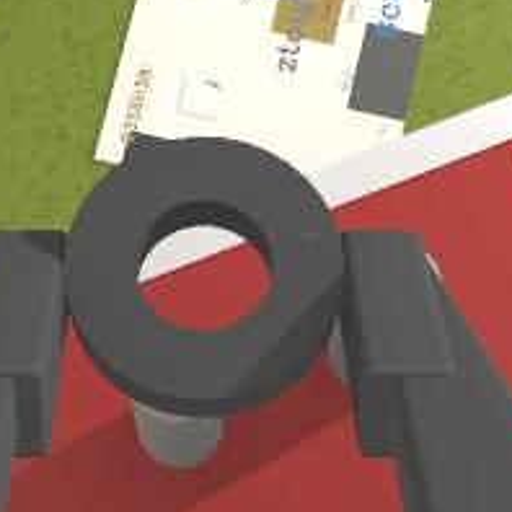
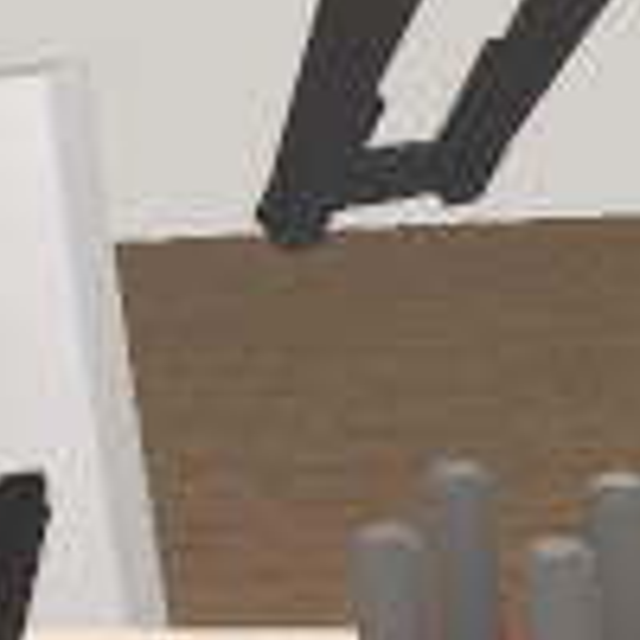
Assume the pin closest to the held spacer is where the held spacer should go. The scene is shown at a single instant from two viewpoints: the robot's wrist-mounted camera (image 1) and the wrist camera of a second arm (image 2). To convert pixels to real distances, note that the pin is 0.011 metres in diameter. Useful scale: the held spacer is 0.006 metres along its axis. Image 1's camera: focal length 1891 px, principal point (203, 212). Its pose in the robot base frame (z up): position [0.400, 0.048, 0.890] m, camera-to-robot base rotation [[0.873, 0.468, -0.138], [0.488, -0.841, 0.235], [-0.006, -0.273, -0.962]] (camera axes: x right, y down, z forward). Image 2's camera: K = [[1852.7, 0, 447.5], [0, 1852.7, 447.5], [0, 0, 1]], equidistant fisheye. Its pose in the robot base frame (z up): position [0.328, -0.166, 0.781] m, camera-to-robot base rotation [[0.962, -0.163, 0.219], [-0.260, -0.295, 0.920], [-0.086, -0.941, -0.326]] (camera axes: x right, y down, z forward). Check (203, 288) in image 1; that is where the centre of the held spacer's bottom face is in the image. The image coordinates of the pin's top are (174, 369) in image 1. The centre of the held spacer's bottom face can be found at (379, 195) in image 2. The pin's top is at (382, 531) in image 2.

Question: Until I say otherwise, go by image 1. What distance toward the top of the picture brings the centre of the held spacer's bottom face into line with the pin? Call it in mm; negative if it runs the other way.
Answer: 2
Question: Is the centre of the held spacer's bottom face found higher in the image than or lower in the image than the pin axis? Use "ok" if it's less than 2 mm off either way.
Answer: lower
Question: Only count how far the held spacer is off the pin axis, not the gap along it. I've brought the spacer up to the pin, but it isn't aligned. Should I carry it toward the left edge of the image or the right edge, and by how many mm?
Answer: The left edge, 4 mm
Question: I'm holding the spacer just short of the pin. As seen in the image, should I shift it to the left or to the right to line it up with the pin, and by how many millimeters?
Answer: To the left, 4 mm
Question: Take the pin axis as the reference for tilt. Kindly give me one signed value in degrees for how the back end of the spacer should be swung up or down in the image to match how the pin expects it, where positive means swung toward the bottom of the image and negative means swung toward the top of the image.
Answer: +6°
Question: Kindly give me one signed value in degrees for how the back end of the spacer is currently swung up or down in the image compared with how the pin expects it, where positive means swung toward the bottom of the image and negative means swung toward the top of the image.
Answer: -6°
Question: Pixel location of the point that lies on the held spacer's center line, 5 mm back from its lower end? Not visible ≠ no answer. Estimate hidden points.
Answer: (203, 267)
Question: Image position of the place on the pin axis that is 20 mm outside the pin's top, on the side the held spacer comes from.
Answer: (170, 332)
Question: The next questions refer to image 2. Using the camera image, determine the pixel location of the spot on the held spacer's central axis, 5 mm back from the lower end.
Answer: (373, 160)
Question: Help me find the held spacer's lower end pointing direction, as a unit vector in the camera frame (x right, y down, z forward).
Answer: [0.16, 0.96, 0.24]
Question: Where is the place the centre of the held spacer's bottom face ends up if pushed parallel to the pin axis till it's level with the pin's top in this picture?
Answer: (412, 527)
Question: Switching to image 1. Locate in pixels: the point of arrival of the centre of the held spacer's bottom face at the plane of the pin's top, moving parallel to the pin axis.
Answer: (206, 392)
